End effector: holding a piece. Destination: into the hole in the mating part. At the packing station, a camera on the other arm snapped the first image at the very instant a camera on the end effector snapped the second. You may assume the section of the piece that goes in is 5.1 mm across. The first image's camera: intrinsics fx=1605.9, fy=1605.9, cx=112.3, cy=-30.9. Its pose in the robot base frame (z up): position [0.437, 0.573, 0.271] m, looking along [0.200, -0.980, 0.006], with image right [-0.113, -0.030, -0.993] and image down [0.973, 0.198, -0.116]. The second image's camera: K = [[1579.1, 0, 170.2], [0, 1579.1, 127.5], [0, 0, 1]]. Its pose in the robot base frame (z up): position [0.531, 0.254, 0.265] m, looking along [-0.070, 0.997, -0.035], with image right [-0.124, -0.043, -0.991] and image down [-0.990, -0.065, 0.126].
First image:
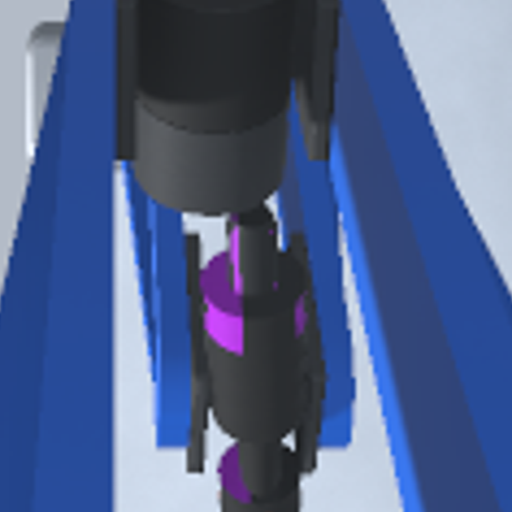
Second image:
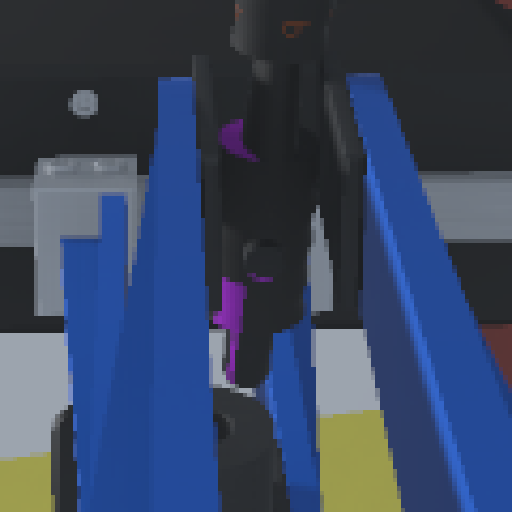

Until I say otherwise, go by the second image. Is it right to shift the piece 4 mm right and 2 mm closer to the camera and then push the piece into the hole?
No. That move goes the wrong way. Swing the piece's rear end 4° left, pivoting on its leading end. Move the piece 4 mm left and 2 mm closer to the camera. Then push it straight in.
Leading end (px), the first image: [251, 214]
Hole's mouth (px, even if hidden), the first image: [208, 165]
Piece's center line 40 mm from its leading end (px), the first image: [260, 478]
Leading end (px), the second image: [244, 378]
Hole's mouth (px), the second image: [204, 426]
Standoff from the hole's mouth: 5 mm
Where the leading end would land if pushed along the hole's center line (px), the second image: [244, 415]
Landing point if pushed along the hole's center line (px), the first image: [253, 177]
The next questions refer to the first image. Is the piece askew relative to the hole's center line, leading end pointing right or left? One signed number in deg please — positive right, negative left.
-4
